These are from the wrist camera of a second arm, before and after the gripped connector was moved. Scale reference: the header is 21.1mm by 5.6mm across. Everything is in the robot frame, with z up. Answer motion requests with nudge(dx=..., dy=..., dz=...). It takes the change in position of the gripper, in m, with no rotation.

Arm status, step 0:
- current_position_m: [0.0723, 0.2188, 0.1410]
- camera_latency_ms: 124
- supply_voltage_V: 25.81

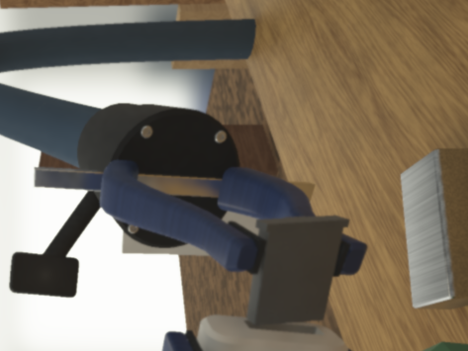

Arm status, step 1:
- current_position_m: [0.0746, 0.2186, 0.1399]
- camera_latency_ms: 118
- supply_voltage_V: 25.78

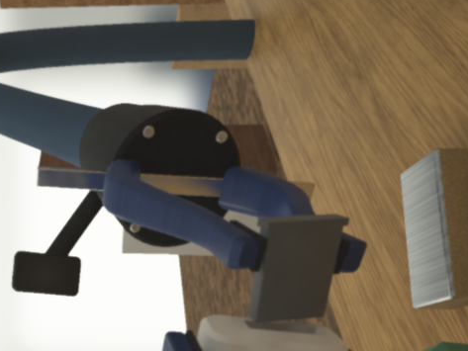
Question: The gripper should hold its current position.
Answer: nudge(dx=0.0000, dy=0.0000, dz=0.0000)
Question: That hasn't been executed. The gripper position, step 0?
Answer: [0.0723, 0.2188, 0.1410]
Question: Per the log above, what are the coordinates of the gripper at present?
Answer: [0.0746, 0.2186, 0.1399]
